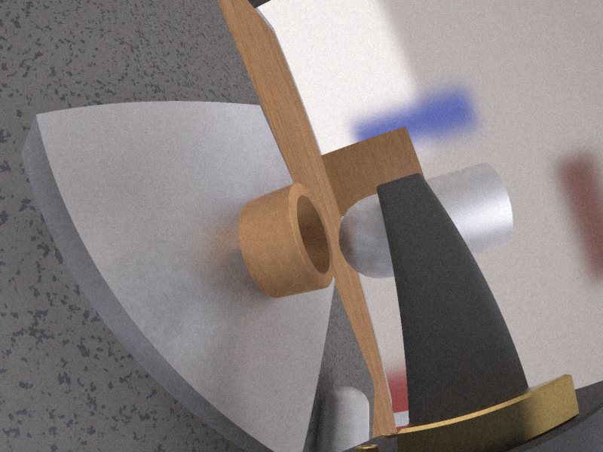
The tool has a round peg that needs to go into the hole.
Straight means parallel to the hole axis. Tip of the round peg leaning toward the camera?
No
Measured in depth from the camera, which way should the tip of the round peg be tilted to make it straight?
Toward the camera
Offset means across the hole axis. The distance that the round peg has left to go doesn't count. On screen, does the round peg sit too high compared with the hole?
No
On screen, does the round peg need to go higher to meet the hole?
Yes
